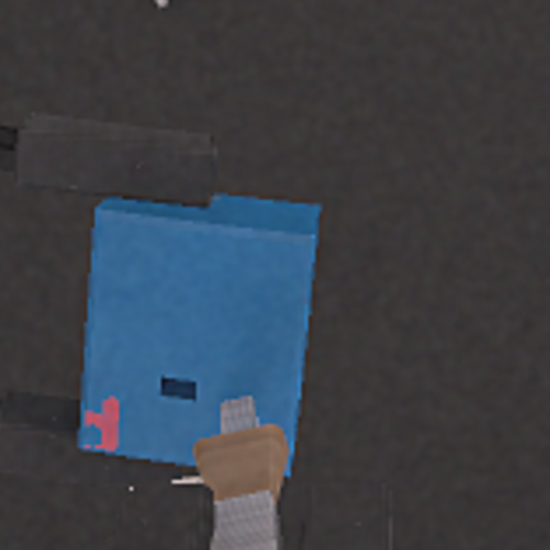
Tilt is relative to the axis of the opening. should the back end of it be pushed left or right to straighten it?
left

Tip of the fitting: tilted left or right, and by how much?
Left by 6°

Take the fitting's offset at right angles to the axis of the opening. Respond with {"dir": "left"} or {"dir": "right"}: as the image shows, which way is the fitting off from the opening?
{"dir": "right"}
